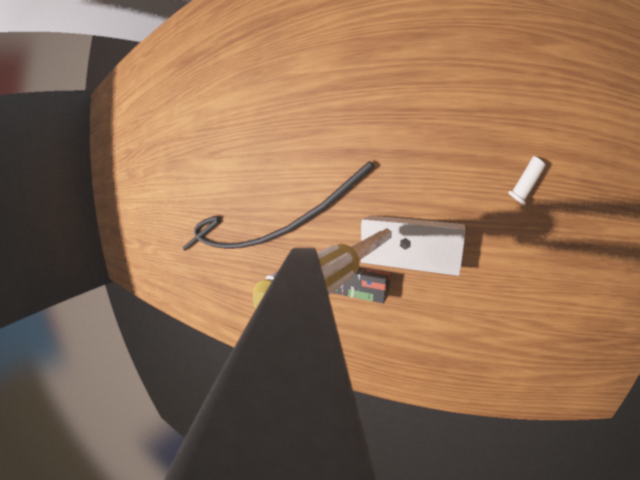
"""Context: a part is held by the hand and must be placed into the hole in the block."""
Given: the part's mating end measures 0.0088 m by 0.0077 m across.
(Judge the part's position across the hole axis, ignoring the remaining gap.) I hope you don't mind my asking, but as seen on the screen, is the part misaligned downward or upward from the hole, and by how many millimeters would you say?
Upward, 8.8 mm
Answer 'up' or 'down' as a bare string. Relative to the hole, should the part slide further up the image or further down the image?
down
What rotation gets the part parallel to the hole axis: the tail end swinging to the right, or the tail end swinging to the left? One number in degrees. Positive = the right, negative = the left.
5
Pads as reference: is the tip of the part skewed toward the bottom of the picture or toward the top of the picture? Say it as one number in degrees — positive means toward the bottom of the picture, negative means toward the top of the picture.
0
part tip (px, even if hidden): [387, 233]
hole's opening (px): [405, 243]
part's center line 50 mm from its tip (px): [356, 253]
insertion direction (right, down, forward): [0.45, -0.24, 0.86]
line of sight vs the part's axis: 23 degrees
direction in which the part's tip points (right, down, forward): [0.53, -0.22, 0.82]
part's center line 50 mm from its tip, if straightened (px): [363, 255]
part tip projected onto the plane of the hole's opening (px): [390, 230]
